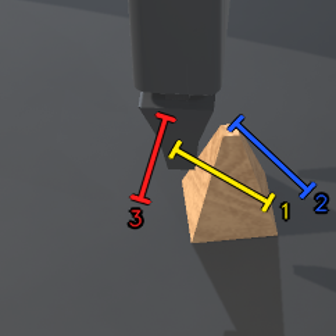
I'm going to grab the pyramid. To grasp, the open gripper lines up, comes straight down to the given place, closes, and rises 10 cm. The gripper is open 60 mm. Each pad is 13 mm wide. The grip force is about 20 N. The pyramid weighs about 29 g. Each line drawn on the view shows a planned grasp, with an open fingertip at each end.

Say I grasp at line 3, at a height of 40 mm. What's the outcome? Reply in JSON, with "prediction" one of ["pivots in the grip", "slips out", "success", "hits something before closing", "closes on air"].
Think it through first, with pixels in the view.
Open fingertips: (140, 199) and (165, 117)
Way in: clear.
Between the pads: nothing. They close 19 mm to the side of it.
Answer: {"prediction": "closes on air"}
